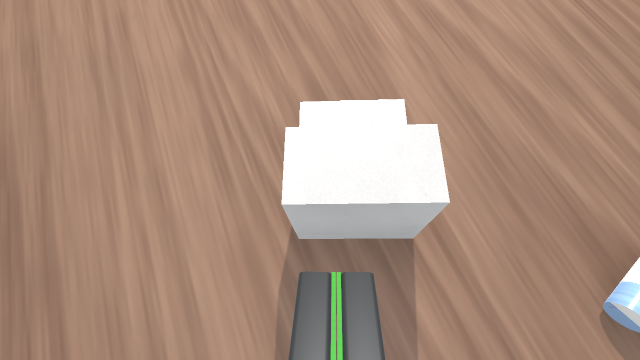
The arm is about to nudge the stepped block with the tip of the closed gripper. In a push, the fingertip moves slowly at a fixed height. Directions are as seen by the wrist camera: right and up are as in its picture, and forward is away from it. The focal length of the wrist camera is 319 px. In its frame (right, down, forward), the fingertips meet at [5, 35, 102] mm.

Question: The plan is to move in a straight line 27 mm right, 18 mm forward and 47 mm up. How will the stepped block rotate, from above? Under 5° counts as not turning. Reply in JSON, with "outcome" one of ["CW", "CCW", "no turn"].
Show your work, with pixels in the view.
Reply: The push goes from [336, 289] to [405, 147].
In the view, it goes mostly up.
The center of mass is at [356, 175]. Projected to the push's height, it's at [360, 147].
The push's line passes right of the center of mass.
Pushing up, right of the center of mass, turns it counterclockwise.
Answer: {"outcome": "CCW"}

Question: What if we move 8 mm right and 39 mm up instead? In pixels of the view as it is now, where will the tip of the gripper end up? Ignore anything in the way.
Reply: [362, 169]

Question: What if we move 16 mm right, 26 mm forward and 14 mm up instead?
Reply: [373, 232]

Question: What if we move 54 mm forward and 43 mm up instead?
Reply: [330, 164]

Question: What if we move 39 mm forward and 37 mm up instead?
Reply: [331, 174]
